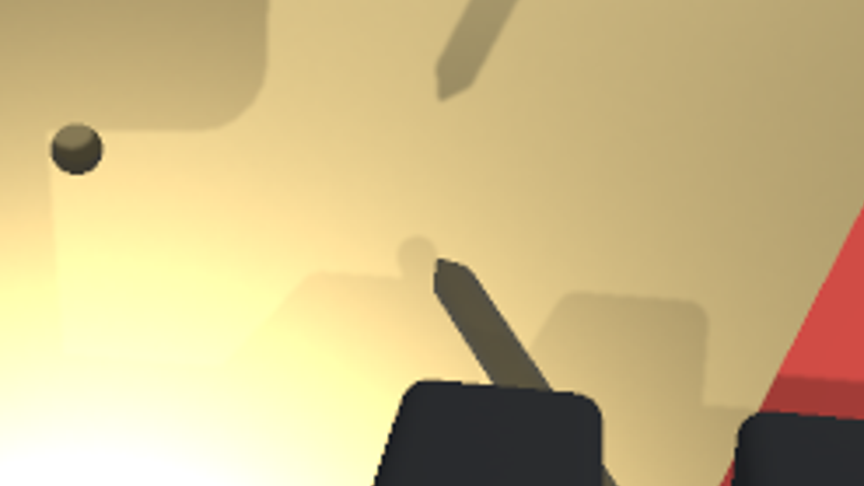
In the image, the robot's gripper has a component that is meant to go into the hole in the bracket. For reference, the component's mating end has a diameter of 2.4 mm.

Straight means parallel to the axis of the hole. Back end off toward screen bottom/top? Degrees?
Toward screen bottom, 5.1°

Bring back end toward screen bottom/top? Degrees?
Toward screen top, 5.1°

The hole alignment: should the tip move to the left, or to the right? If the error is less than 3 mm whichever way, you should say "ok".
Left

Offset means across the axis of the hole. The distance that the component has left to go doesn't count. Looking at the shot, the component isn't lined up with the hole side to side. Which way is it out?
Right

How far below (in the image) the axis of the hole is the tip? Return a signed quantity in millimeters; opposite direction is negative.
3.5

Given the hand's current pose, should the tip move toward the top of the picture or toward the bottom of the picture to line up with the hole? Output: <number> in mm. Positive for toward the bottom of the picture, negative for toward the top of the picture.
-3.5

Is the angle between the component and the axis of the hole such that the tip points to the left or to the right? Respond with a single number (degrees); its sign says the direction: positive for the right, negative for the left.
-9.0

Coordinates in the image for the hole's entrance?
(76, 149)

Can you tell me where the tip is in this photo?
(439, 261)

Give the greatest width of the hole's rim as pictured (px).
53 px

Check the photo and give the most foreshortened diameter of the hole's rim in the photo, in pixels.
51 px

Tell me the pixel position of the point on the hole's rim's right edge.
(102, 149)

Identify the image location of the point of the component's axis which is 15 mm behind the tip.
(506, 362)

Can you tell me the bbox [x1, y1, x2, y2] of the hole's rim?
[50, 123, 102, 175]

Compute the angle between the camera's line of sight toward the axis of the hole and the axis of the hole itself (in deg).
13.7 degrees

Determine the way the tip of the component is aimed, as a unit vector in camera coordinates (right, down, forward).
[-0.15, -0.27, 0.95]

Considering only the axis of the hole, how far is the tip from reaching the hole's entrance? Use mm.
Unclear from nearly end-on: roughly 6 to 26 mm. A look from the side would help.
